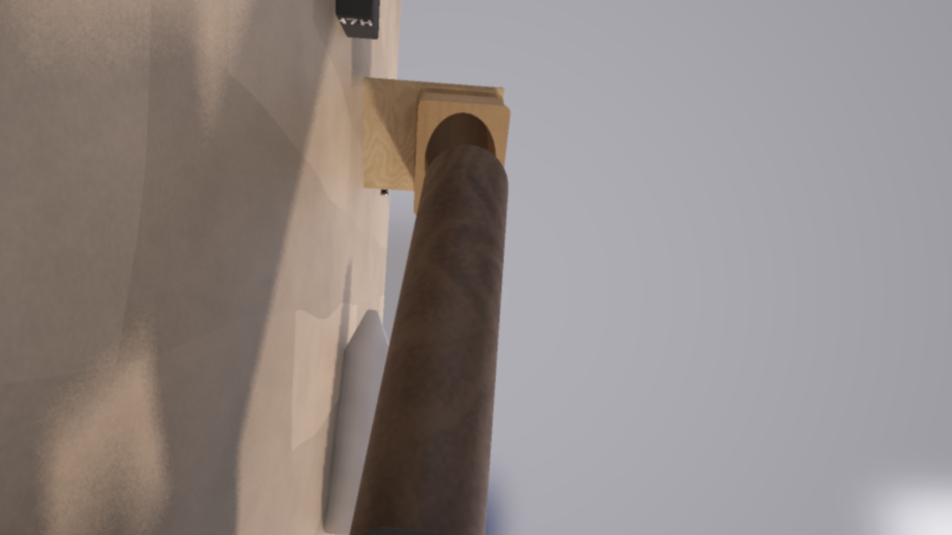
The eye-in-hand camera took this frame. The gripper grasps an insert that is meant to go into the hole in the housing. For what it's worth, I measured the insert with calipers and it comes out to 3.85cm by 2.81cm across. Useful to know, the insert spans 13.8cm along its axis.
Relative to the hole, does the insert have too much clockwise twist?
Yes.
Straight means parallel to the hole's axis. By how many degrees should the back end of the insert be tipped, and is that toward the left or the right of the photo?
7.4°, toward the right.
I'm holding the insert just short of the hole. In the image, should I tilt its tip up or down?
Down
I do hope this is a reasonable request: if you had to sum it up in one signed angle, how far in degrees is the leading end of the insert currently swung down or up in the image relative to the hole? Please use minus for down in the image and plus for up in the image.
+28.8°
